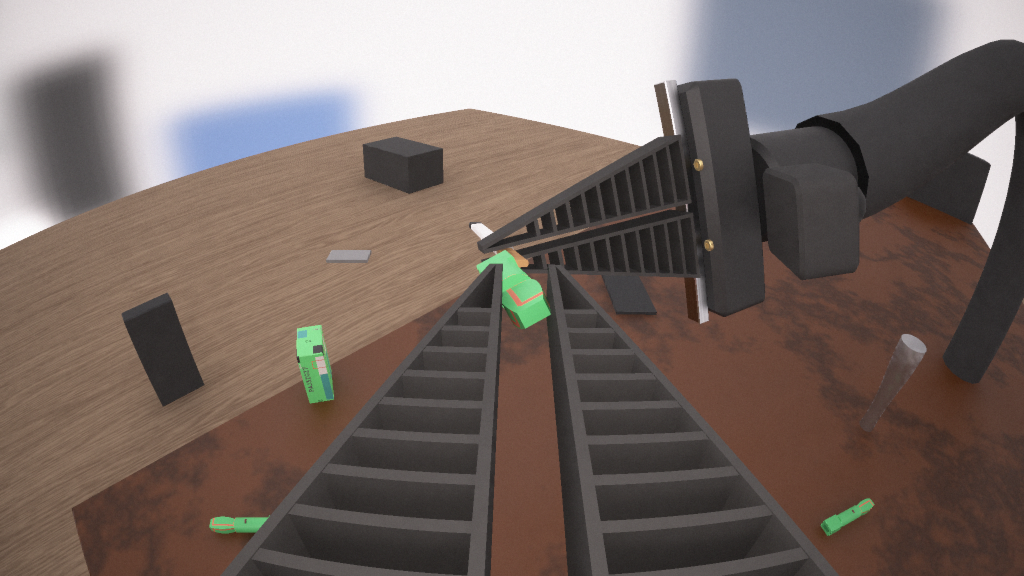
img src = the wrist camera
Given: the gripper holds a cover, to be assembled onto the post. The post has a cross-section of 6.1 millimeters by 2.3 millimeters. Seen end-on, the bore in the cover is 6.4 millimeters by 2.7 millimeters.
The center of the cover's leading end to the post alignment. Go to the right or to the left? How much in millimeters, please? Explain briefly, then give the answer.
Leading end at (495, 266), post at (518, 263)
Gap along the axis ≈ 6.1 mm
Pushed straight on, it lands at (492, 263)
Its miss has a component of 26.4 px to the left
Scale that way ≈ 3.14 px/mm
Offset = 26.4 / 3.14 = 8.4 mm
=> right, 8.4 mm

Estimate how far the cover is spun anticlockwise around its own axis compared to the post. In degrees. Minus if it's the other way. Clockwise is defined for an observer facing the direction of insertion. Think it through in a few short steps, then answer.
Across its leading end, its midline runs from (480, 274) to (510, 258)
Matched to the post, that would run from (478, 267) to (512, 266)
So it's rolled about 27° anticlockwise
=> +27

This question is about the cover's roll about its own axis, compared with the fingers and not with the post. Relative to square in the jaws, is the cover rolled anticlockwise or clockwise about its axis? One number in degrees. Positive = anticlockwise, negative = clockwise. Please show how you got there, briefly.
Across its leading end, its midline runs from (480, 274) to (510, 258)
Square in the fingers, that would run from (478, 267) to (512, 266)
So it's rolled about 28° anticlockwise
=> +28

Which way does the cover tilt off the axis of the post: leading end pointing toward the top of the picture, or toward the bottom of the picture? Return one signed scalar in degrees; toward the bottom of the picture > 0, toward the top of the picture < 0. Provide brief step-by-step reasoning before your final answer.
Leading end at (495, 266)
50 mm back along its center line: (532, 311)
If it were straight, that would be at (532, 311)
The difference has a component of 0.0 px toward the bottom of the picture
At about 4.8 px/mm, that's 0.0 / 4.8 = 0.0 mm
Its back end leans asin(0.0 / 50) = 0° that way
=> 0

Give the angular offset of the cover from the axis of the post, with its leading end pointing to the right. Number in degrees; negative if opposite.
0

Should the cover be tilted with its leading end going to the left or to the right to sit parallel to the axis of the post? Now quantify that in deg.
0°

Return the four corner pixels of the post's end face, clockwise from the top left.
(509, 260), (528, 259), (528, 266), (509, 267)

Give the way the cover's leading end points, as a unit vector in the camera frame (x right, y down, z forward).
[-0.18, -0.22, 0.96]
